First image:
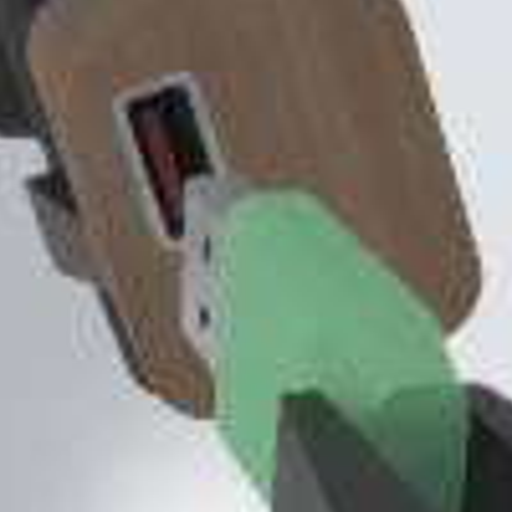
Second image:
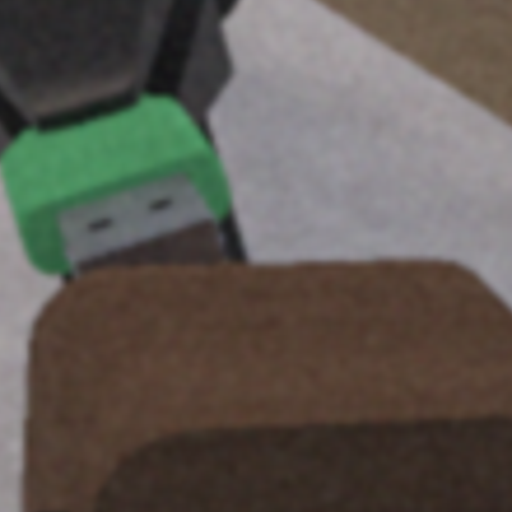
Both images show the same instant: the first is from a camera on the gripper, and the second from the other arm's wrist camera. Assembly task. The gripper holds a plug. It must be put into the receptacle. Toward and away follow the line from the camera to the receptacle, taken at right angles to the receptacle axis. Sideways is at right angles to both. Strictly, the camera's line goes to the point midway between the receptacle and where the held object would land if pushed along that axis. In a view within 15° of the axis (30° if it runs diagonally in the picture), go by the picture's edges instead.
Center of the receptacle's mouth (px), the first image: x=176, y=162
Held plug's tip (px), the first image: x=211, y=251
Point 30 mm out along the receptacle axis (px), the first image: x=267, y=303
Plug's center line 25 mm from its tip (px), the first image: x=337, y=406
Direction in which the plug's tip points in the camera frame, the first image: [-0.17, -0.27, 0.95]
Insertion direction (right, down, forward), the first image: [-0.07, -0.24, 0.97]
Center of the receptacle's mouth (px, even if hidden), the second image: x=179, y=367
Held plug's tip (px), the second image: x=150, y=262
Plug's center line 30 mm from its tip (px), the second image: x=96, y=156
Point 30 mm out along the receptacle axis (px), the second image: x=95, y=206
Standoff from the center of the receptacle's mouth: 15.7 mm
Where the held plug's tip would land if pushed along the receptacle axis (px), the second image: x=201, y=353
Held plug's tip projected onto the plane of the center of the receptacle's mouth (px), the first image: x=170, y=183
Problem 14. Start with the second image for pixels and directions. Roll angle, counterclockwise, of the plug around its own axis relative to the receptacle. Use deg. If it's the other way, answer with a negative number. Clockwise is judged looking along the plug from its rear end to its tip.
-19
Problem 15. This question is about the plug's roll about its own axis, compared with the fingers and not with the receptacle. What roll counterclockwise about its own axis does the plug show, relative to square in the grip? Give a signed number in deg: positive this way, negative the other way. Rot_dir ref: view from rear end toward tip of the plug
0
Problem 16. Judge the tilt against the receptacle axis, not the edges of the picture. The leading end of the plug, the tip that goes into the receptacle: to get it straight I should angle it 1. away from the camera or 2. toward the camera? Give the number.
1
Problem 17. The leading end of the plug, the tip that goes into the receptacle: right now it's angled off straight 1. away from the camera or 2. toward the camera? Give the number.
2
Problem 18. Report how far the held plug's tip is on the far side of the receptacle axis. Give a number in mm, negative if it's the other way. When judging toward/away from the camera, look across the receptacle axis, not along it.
-0.2
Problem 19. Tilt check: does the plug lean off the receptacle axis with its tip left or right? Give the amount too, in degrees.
Left, 1°
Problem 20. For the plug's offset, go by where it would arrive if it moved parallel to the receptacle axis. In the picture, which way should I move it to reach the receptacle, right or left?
left
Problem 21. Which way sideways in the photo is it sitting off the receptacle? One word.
right
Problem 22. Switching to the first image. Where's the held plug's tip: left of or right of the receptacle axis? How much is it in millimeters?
Left, 0.5 mm
